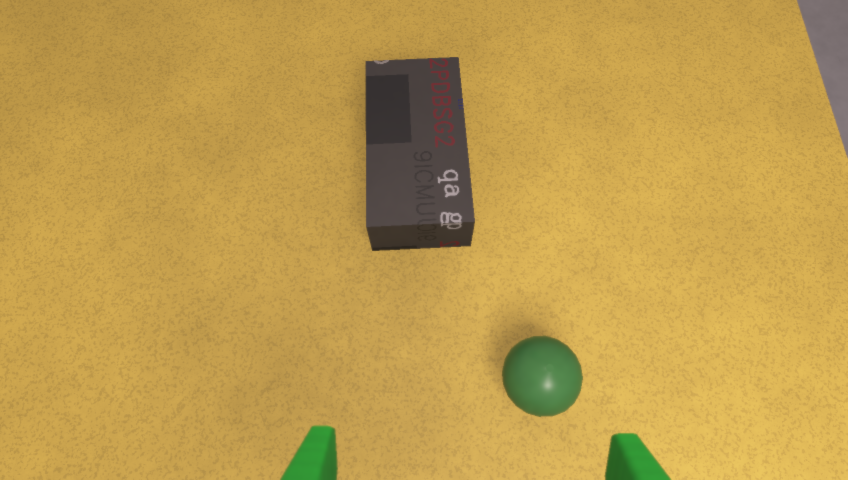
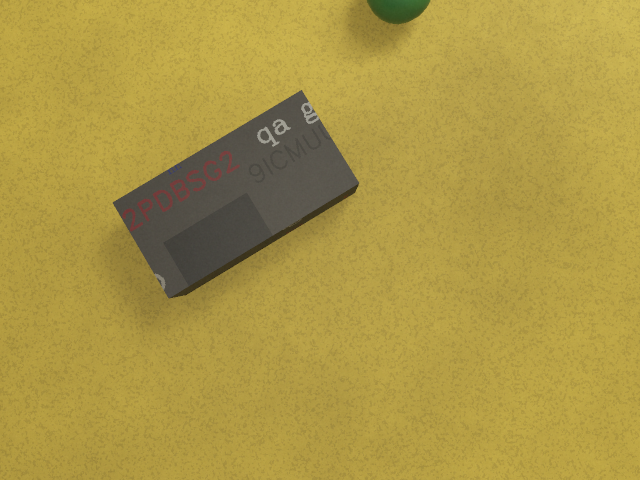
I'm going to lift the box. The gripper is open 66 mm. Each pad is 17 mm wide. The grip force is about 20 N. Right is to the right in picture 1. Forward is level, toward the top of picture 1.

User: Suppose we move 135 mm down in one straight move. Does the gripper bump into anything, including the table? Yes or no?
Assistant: Yes

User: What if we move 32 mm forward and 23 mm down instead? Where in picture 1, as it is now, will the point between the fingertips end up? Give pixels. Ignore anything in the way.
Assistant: (462, 344)
